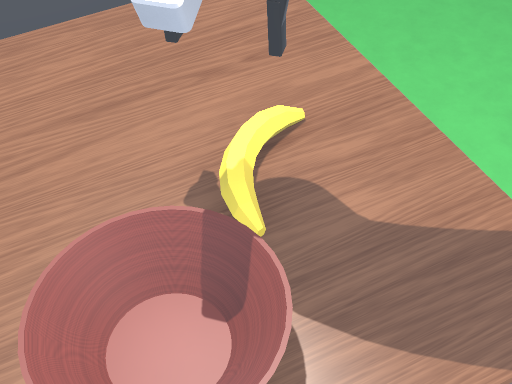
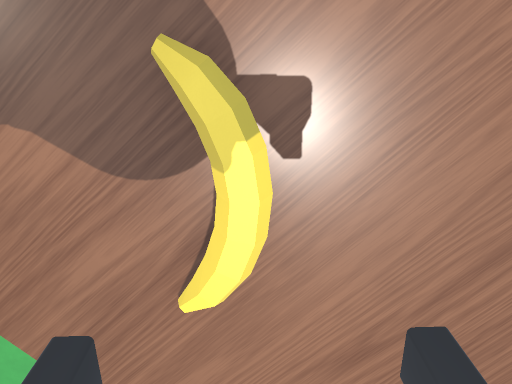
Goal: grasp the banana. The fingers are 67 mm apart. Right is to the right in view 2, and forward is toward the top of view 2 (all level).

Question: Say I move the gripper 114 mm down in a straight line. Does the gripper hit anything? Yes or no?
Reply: No
